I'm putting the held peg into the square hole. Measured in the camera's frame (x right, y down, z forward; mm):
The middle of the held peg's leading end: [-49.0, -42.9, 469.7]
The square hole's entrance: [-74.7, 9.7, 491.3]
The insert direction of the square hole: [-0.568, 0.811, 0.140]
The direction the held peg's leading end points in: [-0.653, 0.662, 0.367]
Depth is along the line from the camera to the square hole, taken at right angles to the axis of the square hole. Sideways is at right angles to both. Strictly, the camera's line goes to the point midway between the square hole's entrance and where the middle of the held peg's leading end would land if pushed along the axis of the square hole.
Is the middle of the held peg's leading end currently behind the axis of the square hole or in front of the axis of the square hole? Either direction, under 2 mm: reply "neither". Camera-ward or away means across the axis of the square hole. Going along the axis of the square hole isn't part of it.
in front

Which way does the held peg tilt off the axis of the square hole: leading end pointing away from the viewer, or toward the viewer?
away

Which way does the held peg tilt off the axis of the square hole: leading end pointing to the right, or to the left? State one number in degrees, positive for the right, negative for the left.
-7

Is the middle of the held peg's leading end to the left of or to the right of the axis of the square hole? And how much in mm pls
11 mm left
